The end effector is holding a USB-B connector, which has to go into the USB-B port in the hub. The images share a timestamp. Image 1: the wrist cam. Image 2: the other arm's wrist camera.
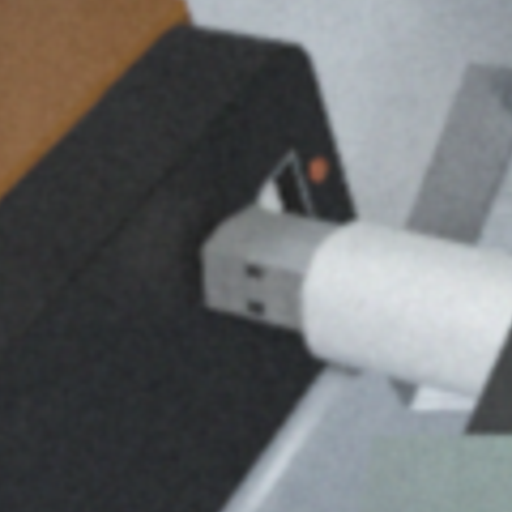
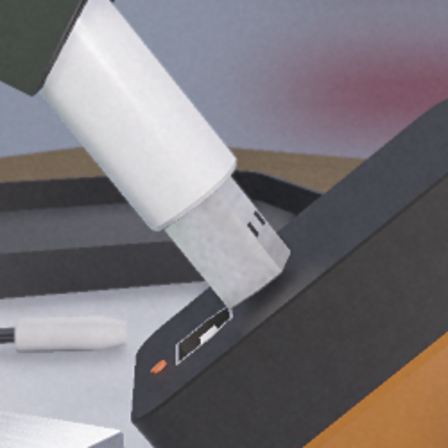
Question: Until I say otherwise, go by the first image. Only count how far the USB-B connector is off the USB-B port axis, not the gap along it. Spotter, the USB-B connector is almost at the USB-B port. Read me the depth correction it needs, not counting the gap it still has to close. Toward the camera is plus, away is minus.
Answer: -8.3 mm
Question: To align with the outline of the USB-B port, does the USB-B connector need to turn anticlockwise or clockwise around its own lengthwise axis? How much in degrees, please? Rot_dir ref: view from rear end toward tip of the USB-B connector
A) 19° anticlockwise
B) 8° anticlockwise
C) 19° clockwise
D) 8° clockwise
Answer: A
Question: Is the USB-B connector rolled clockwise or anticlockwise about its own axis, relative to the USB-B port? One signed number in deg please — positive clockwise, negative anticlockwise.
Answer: +19
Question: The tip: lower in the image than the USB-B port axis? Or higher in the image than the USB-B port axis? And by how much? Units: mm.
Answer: 5.2 mm lower
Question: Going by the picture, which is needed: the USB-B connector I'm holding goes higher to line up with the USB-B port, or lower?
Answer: higher
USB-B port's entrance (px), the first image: [280, 213]
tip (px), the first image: [228, 260]
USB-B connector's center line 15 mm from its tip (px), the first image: [366, 294]
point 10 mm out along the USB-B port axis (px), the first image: [369, 233]
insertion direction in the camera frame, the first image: [-0.90, -0.12, 0.42]
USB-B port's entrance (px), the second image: [203, 332]
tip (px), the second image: [262, 279]
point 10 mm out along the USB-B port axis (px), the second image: [148, 267]
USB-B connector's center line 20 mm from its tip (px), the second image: [151, 141]
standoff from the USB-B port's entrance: 1.1 mm
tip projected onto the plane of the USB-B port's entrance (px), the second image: [268, 286]
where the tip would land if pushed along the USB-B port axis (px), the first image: [218, 258]
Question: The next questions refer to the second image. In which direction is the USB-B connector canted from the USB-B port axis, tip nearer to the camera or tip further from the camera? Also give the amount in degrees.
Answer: 0°
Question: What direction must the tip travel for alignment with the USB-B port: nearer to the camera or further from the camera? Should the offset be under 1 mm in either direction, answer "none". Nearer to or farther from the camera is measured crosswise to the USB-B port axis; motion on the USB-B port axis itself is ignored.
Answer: further
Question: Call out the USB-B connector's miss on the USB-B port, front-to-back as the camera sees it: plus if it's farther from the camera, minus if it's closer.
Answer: -3.9 mm
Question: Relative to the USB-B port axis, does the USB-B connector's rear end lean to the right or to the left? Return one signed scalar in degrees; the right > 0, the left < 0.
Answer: +1
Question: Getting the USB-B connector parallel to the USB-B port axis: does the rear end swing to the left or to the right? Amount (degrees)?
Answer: 1° left
